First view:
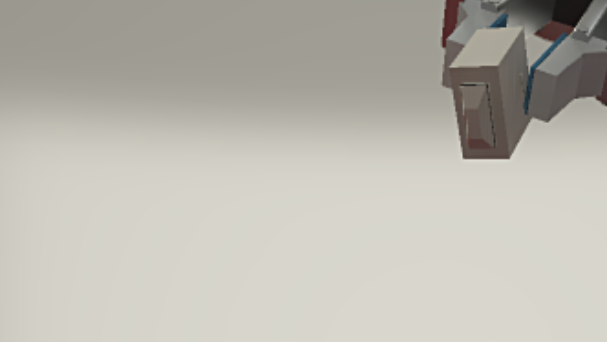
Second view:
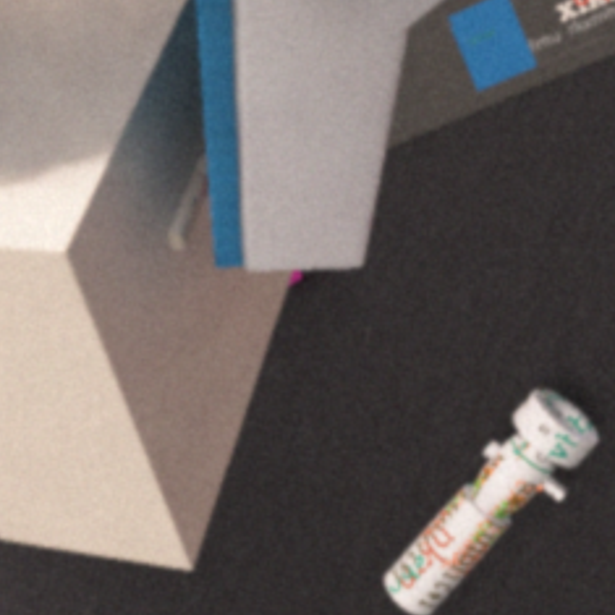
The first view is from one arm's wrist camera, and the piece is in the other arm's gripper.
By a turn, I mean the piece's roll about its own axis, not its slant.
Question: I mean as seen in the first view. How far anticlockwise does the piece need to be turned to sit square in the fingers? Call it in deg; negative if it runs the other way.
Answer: -17

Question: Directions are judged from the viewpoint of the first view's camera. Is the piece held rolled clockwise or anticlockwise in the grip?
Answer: Anticlockwise

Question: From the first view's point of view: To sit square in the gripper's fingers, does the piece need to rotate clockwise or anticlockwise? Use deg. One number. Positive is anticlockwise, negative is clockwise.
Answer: -17

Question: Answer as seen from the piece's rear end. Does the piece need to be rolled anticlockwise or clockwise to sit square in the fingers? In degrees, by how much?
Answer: Anticlockwise, 17 degrees
